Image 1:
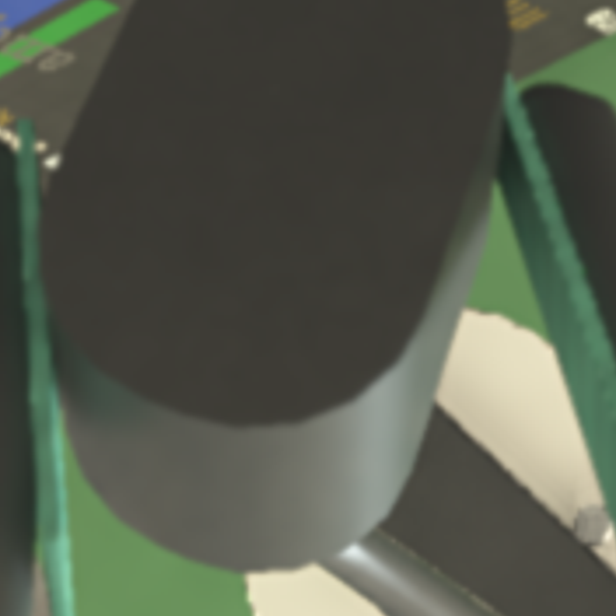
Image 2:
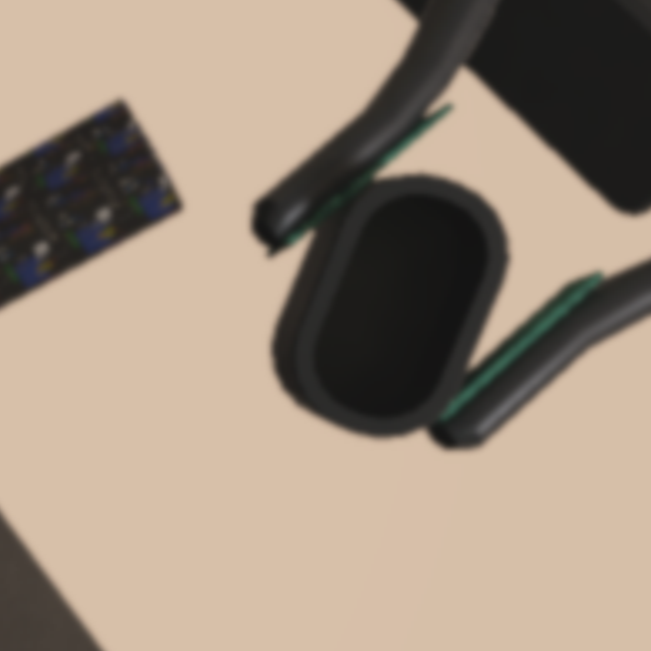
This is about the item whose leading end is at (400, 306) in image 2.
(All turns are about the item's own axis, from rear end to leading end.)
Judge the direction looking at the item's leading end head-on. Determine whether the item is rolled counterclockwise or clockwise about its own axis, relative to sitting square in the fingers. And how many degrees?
29° counterclockwise
